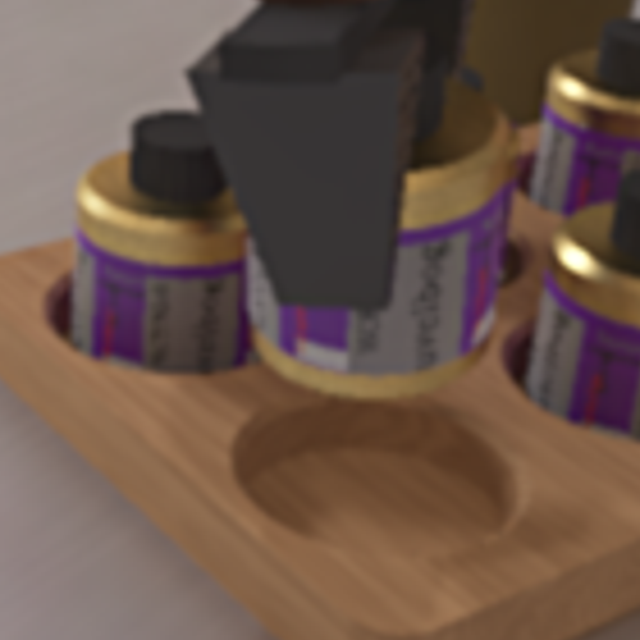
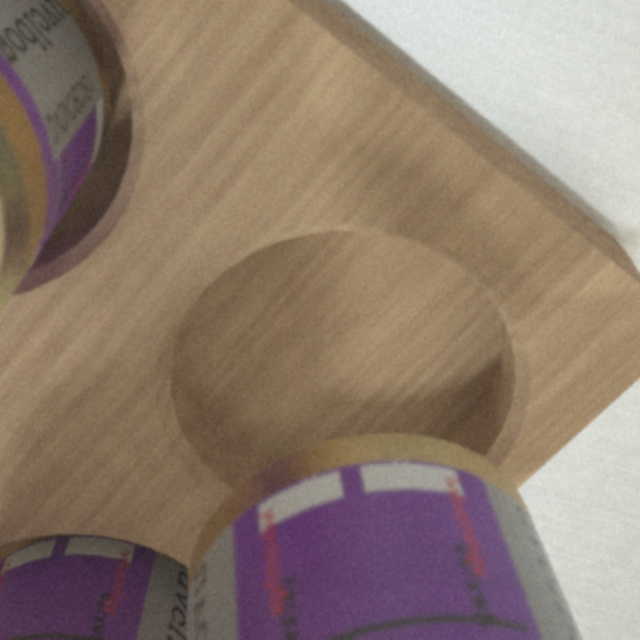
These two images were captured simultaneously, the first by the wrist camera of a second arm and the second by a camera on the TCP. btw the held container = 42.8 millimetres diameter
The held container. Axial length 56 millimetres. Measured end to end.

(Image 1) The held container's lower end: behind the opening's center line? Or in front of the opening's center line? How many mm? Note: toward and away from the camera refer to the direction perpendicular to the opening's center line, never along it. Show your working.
Image 1: leading end at (369, 334), opening at (379, 465)
Image 2: leading end at (362, 557), opening at (344, 393)
Let g be the gap along the axis, d the offset away from image 1's camera, and s the offset to the right in image 1
s ≈ -4.7 mm
In image 1 it looks 23.0 mm out along the axis: 0.84 g + 0.55 d = 23.0
In image 2 it looks 1.7 mm across the axis (right is positive): -0.99 d - 0.1 s = 1.7
Solving: g = 28.2 mm, d = -1.2 mm
So: In front, 1.2 mm
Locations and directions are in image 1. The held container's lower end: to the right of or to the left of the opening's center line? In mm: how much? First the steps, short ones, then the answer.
Leading end at (369, 334), opening at (379, 465)
Gap along the axis ≈ 28.4 mm
Pushed straight in, it lands at (354, 466)
Its miss has a component of 25.5 px to the left
Scale that way ≈ 5.37 px/mm
Offset = 25.5 / 5.37 = 4.7 mm
So: Left, 4.7 mm
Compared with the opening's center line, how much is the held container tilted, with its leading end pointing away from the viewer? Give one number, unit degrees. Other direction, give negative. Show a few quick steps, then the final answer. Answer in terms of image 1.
If it were straight, the held container would be seen about 61° from end-on
It's seen about 55° from end-on
Its back end leans 61 - 55 = 6° toward the viewer, so its leading end points away from the viewer
So: +6
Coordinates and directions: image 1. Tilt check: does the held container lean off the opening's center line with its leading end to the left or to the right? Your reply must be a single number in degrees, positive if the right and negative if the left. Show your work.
Leading end at (369, 334)
10 mm back along its center line: (371, 287)
If it were straight, that would be at (375, 284)
The difference has a component of 3.7 px to the left
At about 5.71 px/mm, that's 3.7 / 5.71 = 0.6 mm
Its back end leans asin(0.6 / 10) = 3° that way, so its leading end points to the right
So: +3
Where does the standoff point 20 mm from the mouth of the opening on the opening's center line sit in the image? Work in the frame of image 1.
(391, 374)
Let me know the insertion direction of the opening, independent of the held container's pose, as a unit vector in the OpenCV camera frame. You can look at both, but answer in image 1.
[-0.05, 0.88, 0.47]
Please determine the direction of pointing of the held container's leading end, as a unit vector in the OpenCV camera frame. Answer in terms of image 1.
[0.03, 0.83, 0.56]
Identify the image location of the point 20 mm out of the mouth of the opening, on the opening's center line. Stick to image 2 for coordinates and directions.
(346, 483)
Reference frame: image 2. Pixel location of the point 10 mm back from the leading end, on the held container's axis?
(375, 624)
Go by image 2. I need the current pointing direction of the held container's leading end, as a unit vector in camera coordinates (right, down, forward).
[-0.16, -0.45, 0.88]
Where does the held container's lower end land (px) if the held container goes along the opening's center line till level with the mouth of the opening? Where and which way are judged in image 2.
(356, 418)
